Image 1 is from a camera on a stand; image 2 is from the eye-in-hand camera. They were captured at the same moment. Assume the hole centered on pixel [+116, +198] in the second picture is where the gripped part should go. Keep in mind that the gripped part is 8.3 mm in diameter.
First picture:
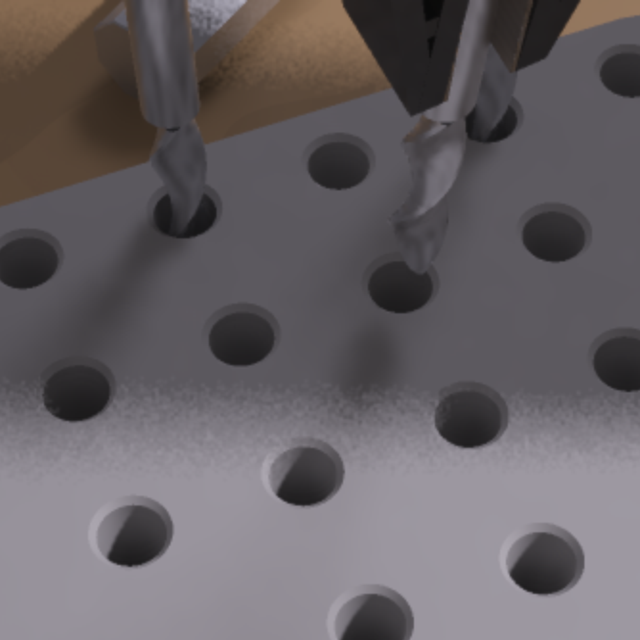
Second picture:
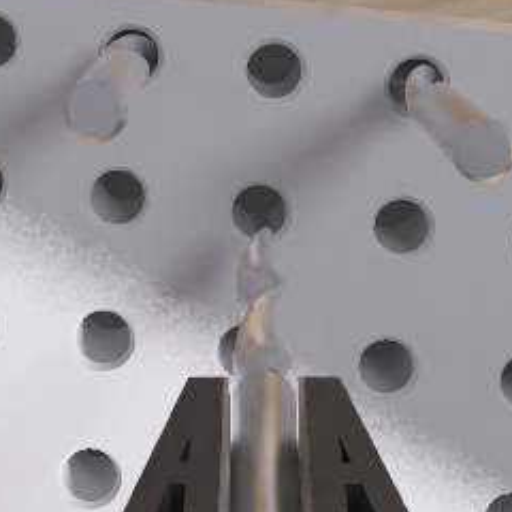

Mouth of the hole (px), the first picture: [241, 335]
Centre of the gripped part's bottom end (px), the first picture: [412, 248]
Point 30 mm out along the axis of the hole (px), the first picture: [226, 201]
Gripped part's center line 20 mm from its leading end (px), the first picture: [426, 178]
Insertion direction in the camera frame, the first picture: [-0.01, 0.52, 0.85]
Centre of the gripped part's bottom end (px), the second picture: [262, 249]
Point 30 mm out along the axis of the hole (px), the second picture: [97, 248]
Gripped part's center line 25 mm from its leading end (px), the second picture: [263, 332]
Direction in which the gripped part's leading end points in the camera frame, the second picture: [0.03, -0.24, 0.97]
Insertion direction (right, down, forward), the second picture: [0.01, -0.04, 1.00]
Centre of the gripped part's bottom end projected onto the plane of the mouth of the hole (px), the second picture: [260, 230]
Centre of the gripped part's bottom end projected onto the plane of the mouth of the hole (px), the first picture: [411, 297]
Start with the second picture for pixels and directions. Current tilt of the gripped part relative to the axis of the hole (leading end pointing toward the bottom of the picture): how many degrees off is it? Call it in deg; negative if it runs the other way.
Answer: -11
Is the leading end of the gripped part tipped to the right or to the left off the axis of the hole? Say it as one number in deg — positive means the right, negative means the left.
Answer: 1
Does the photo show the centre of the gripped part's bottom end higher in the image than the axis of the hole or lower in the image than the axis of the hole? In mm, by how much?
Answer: 5 mm lower
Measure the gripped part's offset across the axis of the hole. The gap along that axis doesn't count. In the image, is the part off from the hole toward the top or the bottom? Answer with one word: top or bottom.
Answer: bottom
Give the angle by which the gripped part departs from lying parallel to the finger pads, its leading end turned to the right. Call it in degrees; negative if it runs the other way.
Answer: 0
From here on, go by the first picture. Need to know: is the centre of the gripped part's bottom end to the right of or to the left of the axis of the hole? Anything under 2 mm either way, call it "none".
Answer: Right
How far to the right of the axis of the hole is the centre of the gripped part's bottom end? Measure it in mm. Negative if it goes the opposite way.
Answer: 25
